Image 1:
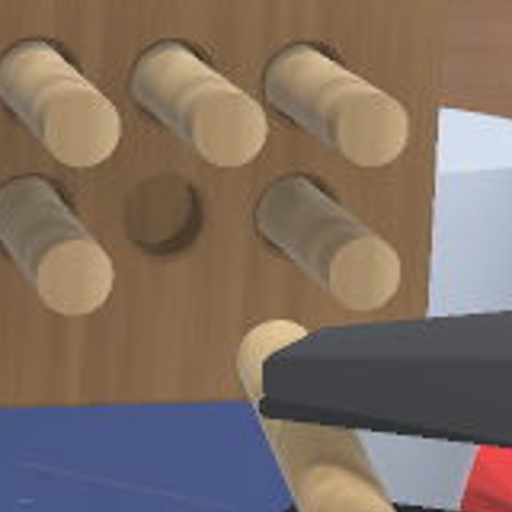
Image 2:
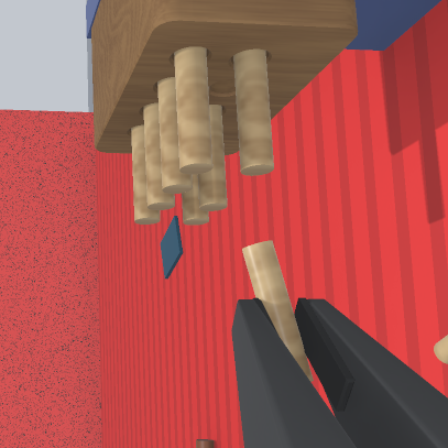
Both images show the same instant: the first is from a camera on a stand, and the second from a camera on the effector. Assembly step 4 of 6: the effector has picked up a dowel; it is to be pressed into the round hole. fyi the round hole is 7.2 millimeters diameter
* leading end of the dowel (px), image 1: (275, 355)
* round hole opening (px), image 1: (165, 218)
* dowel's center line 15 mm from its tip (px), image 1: (318, 450)
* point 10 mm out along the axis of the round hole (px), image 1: (189, 242)
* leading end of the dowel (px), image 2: (257, 245)
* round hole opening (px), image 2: (227, 88)
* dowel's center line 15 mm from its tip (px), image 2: (277, 315)
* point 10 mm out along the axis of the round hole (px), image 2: (230, 132)
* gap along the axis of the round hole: 35.1 mm
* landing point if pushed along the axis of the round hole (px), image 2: (246, 85)
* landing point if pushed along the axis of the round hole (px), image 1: (182, 257)
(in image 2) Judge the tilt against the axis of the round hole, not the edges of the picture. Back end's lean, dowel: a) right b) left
a
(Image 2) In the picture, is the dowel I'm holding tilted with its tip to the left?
Yes
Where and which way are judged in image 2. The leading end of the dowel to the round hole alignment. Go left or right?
left
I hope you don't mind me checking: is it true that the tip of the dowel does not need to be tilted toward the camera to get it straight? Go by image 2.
Yes
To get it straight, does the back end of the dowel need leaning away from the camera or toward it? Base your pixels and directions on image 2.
Toward the camera
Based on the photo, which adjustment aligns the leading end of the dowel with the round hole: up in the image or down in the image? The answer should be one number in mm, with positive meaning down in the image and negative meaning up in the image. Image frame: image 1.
-3.7
